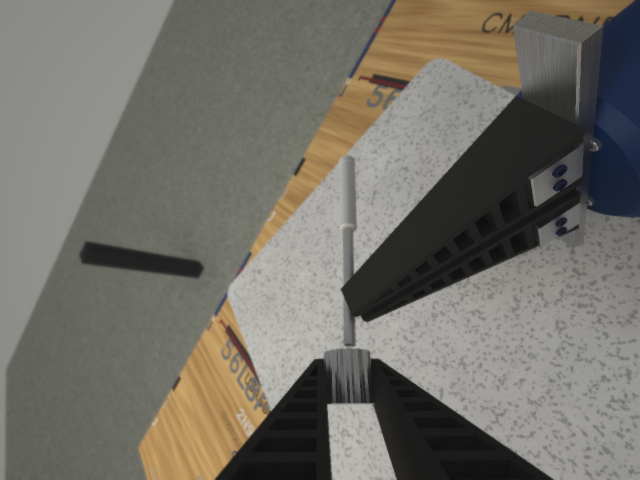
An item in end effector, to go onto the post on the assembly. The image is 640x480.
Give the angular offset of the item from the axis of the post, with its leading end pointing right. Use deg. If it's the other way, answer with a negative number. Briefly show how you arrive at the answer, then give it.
Leading end at [347, 352]
10 mm back along its center line: [348, 377]
If it were straight, that would be at [347, 377]
The difference has a component of 1.0 px right
At about 2.39 px/mm, that's 1.0 / 2.39 = 0.4 mm
Its tail end leans asin(0.4 / 10) = 2° that way, so its leading end points left
So: -2
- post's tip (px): [349, 346]
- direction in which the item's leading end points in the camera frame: [-0.01, -0.86, 0.51]
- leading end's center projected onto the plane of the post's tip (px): [347, 346]
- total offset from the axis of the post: 1.6 mm
